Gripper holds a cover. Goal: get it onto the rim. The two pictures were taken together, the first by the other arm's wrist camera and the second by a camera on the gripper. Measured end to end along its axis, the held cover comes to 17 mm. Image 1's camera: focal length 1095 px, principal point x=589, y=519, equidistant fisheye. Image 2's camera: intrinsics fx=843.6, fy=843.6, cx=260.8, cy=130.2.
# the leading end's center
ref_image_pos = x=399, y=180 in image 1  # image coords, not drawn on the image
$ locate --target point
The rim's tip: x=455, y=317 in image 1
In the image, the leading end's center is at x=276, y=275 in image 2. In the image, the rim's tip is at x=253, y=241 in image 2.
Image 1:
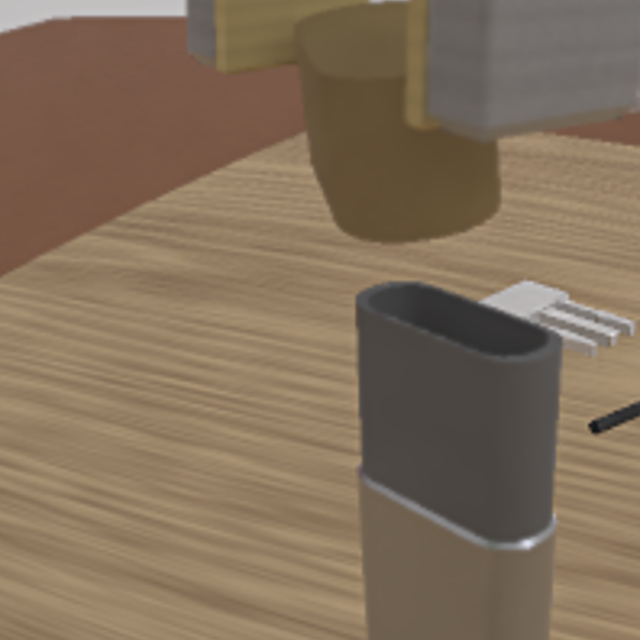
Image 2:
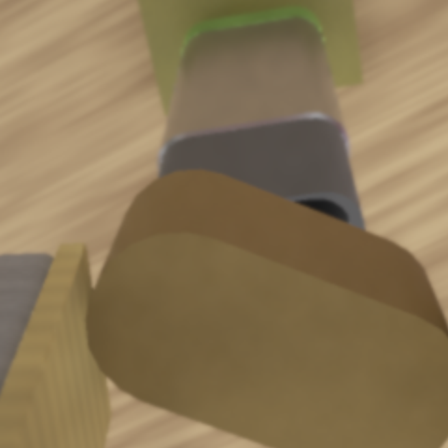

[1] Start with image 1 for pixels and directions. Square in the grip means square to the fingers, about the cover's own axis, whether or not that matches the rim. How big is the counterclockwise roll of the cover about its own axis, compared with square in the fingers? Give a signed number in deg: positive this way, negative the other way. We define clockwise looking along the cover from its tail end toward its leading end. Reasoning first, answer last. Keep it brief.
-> Across its leading end, its midline runs from x=322, y=194 to x=474, y=167
Square in the fingers, that would run from x=335, y=205 to x=459, y=158
So it's rolled about 25° clockwise
=> -25
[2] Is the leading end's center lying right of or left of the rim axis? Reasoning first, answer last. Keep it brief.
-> Leading end at x=399, y=180, rim at x=455, y=317
Gap along the axis ≈ 17.4 mm
Pushed straight on, it lands at x=399, y=324
Its miss has a component of 55.2 px left
Scale that way ≈ 8.57 px/mm
Offset = 55.2 / 8.57 = 6.4 mm
=> Left
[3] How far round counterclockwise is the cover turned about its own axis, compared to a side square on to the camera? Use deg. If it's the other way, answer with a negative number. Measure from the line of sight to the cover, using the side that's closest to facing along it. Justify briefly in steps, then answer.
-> Across its leading end, its midline runs from x=322, y=194 to x=474, y=167
Square to the camera, that would run from x=322, y=190 to x=477, y=171
So it's rolled about 10° counterclockwise
=> 10
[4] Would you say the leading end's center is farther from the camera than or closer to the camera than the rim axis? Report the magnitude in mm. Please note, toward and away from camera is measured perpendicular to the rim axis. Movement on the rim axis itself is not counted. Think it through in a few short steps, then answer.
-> Image 1: leading end at x=399, y=180, rim at x=455, y=317
Image 2: leading end at x=276, y=275, rim at x=253, y=241
Let g be the gap along the axis, d the offset away from image 1's camera, and s the offset to the right in image 1
s ≈ -6.4 mm
In image 1 it looks 15.1 mm out along the axis: 0.92 g + 0.4 d + 0.01 s = 15.1
In image 2 it looks 2.4 mm across the axis (right is positive): 0.81 d - 0.59 s = 2.4
Solving: g = 17.2 mm, d = -1.7 mm
=> 1.7 mm closer
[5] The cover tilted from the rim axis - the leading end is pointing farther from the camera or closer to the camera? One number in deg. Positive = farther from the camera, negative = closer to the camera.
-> 5
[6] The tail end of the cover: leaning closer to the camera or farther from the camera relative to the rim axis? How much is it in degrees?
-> 5° closer
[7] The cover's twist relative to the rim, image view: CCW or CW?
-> CW
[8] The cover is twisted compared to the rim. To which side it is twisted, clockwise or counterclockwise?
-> Clockwise
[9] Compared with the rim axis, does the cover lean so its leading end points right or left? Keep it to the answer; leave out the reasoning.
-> Right
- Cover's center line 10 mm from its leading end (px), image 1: x=390, y=94
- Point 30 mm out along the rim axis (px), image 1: x=461, y=65
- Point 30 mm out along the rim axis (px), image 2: x=254, y=405
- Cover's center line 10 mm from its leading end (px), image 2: x=277, y=322
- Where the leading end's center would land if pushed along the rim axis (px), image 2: x=272, y=198
